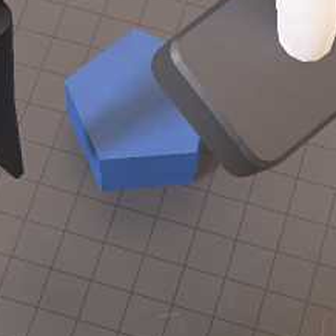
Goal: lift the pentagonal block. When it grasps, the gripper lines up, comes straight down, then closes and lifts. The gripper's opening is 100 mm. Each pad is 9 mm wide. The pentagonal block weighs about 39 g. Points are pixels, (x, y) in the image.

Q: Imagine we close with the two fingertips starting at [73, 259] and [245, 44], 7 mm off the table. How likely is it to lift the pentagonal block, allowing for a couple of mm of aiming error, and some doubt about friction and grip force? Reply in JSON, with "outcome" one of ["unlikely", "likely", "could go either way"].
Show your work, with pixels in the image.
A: Way in: clear.
The fingers overlap it by 18 mm from their tips.
Width at the pads: 44 mm
Once gripped, the pads press on it about 20° from head-on.
Weight: about 39 g
Center of mass: [142, 114], 12 mm horizontally from the middle of where it's gripped
The pads can hold that.
Answer: {"outcome": "likely"}
